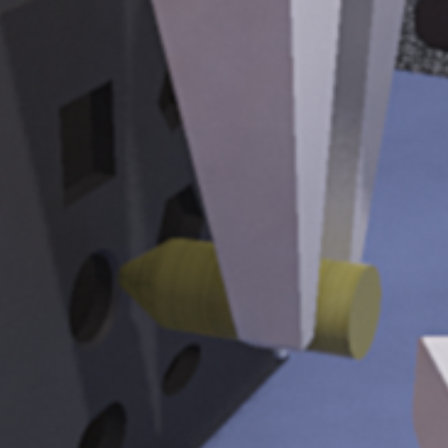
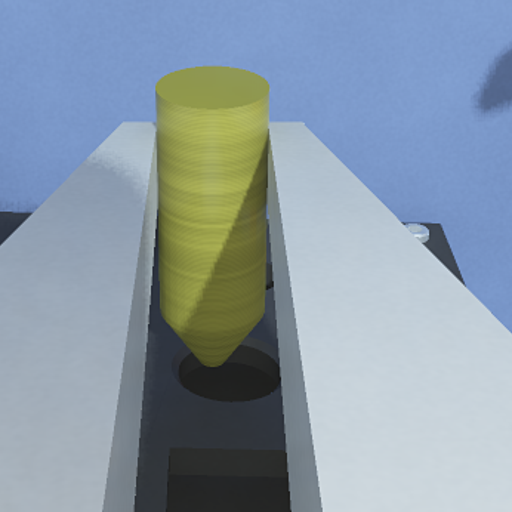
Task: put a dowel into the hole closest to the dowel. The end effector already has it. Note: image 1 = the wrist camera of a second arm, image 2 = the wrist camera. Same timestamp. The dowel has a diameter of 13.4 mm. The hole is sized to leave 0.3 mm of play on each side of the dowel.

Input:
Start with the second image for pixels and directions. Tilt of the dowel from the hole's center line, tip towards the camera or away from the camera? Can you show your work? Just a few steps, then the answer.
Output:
If it were straight, the dowel would be seen about 56° from end-on
It's seen about 54° from end-on
Its rear end leans 56 - 54 = 2° towards the camera, so its tip points away from the camera
Answer: away
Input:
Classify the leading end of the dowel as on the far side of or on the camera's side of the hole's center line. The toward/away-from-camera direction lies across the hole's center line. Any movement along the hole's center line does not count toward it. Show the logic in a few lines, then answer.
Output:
The second image: tip at [212, 358], hole at [230, 366]
The first image: tip at [123, 275], hole at [95, 299]
Let g be the gap along the axis, d the offset away from the second image's camera, and s the offset to the right in the second image
s ≈ -2.4 mm
In the second image it looks 0.9 mm out along the axis: 0.83 g + 0.56 d + 0.01 s = 0.9
In the first image it looks -4.3 mm across the axis (down is positive): 0.89 d + 0.45 s = -4.3
Solving: g = 3.6 mm, d = -3.6 mm
Answer: camera's side
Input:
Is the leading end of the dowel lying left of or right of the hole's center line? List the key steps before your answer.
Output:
Tip at [212, 358], hole at [230, 366]
Gap along the axis ≈ 3.6 mm
Pushed straight in, it lands at [211, 381]
Its miss has a component of 17.8 px left
Scale that way ≈ 7.53 px/mm
Offset = 17.8 / 7.53 = 2.4 mm
Answer: left
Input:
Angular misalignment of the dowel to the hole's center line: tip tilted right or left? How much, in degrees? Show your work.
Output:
Tip at [212, 358]
30 mm back along its center line: [212, 150]
If it were straight, that would be at [219, 147]
The difference has a component of 7.0 px left
At about 8.33 px/mm, that's 7.0 / 8.33 = 0.8 mm
Its rear end leans asin(0.8 / 30) = 2° that way, so its tip points right
Answer: right, 2°
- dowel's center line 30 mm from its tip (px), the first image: [310, 304]
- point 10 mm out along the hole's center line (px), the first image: [153, 311]
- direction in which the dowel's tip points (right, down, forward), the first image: [-0.89, -0.15, 0.44]
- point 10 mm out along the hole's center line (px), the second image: [232, 301]
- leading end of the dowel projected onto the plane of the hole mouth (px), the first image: [102, 271]
